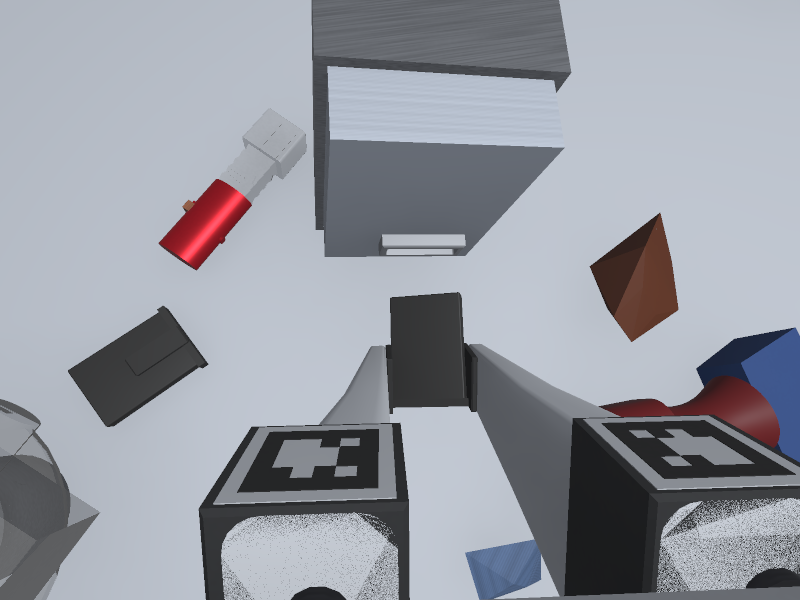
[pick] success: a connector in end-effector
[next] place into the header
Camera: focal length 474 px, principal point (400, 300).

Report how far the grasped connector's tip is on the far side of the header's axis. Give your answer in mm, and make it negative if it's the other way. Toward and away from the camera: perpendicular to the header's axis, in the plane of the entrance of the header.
4
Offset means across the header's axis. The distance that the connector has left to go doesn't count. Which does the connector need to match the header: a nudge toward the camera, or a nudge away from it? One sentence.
It needs a nudge toward the camera.
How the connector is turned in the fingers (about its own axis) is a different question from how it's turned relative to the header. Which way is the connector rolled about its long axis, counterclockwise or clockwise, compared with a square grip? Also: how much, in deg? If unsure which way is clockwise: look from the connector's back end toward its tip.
Counterclockwise, 17 degrees
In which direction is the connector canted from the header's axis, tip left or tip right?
Right
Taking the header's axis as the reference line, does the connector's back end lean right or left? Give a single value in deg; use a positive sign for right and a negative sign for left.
-2
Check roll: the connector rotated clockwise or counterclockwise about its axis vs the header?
Counterclockwise
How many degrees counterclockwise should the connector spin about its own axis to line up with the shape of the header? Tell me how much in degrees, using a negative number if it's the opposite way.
-24
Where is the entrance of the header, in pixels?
(421, 251)
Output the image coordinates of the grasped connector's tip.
(425, 296)
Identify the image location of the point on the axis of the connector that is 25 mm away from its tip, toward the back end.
(428, 390)
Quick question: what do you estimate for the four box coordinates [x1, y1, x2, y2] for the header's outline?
[385, 248, 458, 255]
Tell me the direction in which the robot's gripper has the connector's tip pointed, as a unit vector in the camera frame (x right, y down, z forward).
[-0.02, -0.98, 0.20]
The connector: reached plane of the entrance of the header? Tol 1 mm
No
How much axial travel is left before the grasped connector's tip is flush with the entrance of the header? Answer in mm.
11 mm
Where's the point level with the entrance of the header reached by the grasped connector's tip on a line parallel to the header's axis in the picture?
(422, 256)
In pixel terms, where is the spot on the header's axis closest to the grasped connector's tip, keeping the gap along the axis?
(425, 293)
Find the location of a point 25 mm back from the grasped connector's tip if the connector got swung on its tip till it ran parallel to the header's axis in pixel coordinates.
(433, 390)
